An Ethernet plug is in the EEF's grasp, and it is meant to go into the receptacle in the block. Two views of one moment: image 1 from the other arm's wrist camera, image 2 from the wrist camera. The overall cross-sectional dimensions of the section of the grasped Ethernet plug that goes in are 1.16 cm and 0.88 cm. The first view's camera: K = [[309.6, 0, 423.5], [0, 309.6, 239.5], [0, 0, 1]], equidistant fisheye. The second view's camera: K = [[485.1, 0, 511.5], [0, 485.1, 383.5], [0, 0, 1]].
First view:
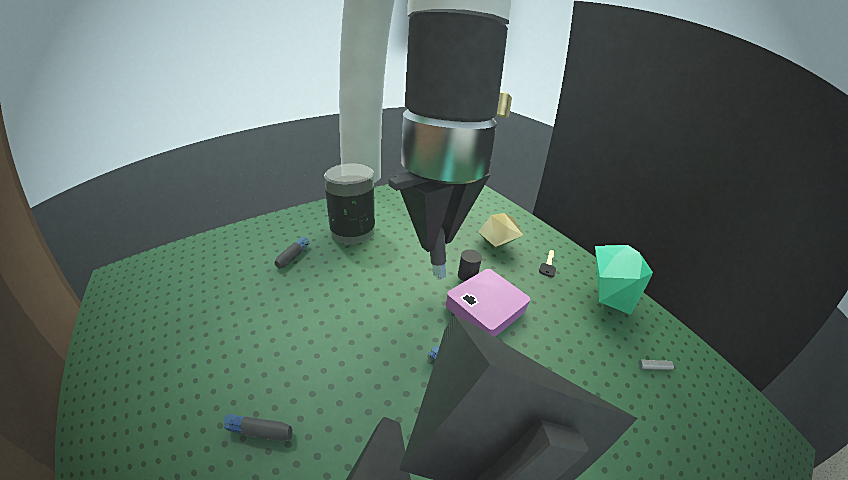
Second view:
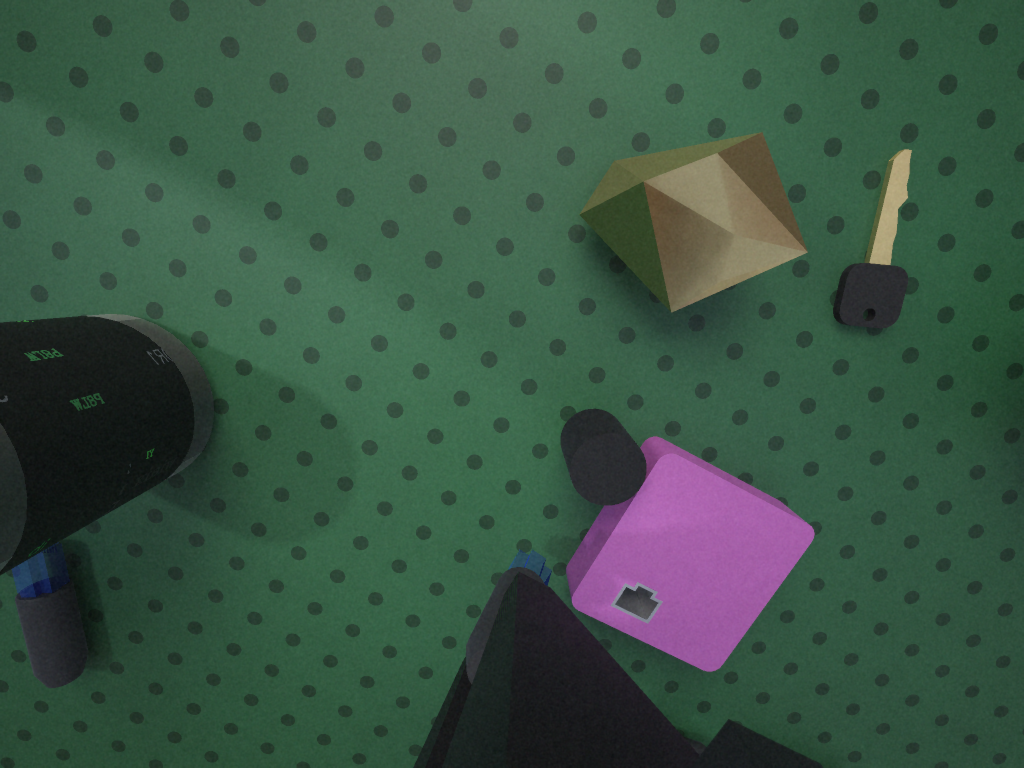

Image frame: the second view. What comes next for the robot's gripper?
Swing the Ethernet plug's tail end 10 degrees right and 11 degrees away from the camera, pivoting on its tip. Shift the Ethernet plug 29.9 mm right and 23.1 mm away from the camera. Then push it straight in.

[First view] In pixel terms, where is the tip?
(439, 276)

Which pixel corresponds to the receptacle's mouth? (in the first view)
(469, 299)

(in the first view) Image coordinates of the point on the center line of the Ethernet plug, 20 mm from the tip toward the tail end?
(438, 257)

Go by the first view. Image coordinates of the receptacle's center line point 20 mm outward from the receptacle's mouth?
(472, 284)

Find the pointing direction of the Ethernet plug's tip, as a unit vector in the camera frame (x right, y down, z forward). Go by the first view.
[0.08, 0.91, 0.39]

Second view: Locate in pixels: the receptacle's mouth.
(636, 603)

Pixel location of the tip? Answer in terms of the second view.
(530, 567)

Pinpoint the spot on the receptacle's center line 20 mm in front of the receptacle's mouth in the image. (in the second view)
(654, 649)

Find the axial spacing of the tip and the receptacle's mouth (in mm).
3.3

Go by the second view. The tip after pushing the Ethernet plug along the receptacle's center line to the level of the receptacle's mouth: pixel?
(530, 561)

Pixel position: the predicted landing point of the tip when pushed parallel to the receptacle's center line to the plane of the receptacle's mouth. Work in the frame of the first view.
(439, 278)
